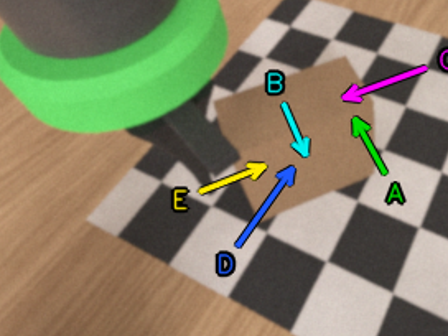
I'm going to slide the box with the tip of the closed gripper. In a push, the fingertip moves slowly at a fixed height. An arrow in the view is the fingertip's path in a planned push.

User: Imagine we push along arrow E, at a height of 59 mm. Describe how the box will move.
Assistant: It slides, and turns counterclockwise by about 10° (seen from above).
